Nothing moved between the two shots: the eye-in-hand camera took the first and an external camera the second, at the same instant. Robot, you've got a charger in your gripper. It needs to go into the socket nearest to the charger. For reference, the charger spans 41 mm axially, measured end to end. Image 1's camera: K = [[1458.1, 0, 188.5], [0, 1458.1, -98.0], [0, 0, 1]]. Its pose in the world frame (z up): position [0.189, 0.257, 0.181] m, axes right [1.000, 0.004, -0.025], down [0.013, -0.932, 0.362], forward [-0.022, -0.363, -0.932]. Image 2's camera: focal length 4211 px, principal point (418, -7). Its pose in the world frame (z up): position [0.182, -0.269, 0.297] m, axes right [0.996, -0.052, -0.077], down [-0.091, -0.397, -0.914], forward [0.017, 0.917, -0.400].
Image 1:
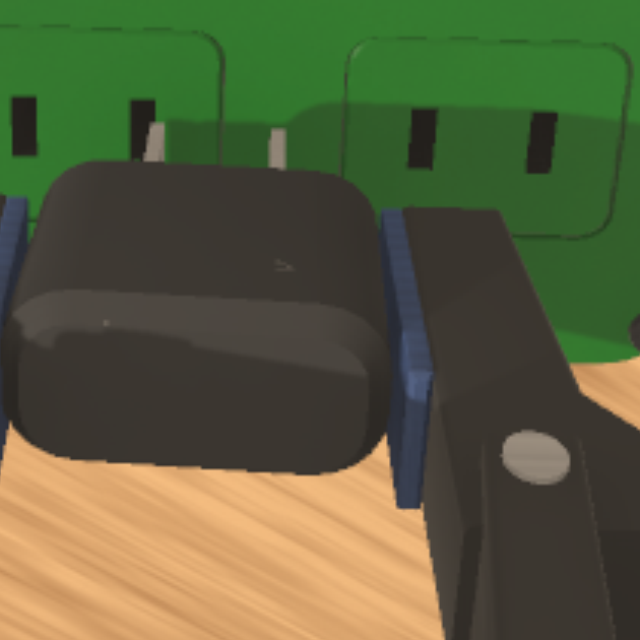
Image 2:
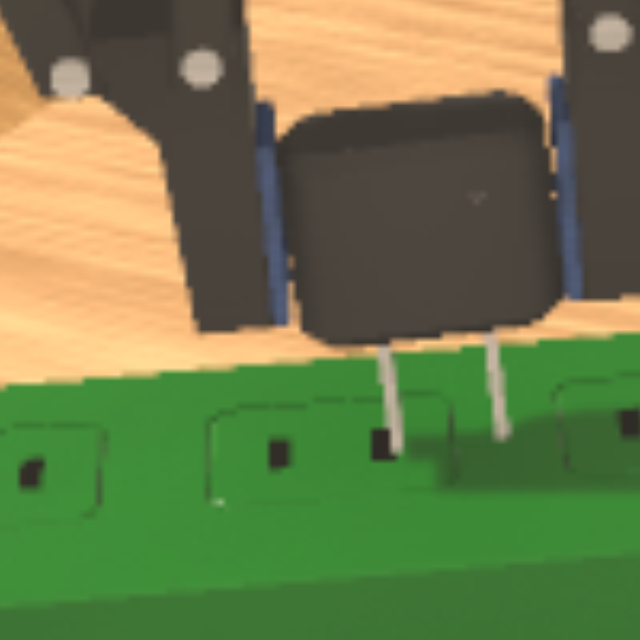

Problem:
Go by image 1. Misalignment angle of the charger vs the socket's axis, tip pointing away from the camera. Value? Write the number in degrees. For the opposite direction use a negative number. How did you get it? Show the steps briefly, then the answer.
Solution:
Tip at (217, 150)
30 mm back along its center line: (200, 316)
If it were straight, that would be at (214, 329)
The difference has a component of 10.9 px closer to the camera
At about 9.45 px/mm, that's 10.9 / 9.45 = 1.2 mm
Its tail end leans asin(1.2 / 30) = 2° that way, so its tip points farther from the camera
Final answer: 2
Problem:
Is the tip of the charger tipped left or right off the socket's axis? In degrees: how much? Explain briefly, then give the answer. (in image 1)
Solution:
Tip at (217, 150)
30 mm back along its center line: (200, 316)
If it were straight, that would be at (214, 329)
The difference has a component of 15.7 px left
At about 11.4 px/mm, that's 15.7 / 11.4 = 1.4 mm
Its tail end leans asin(1.4 / 30) = 3° that way, so its tip points right
Final answer: Right, 3°
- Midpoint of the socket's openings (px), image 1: (83, 128)
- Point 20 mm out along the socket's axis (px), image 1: (63, 235)
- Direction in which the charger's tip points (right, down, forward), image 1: [0.07, -0.32, 0.94]
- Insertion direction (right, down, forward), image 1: [0.03, -0.36, 0.93]
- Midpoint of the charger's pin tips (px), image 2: (449, 434)
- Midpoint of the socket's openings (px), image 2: (331, 448)
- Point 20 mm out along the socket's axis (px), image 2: (316, 303)
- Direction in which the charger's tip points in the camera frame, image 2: [0.12, 0.92, 0.36]
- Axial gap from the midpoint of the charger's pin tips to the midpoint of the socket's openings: 1.4 mm
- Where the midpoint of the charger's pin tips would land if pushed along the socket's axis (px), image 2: (450, 444)
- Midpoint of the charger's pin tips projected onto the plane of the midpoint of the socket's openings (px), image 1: (217, 144)
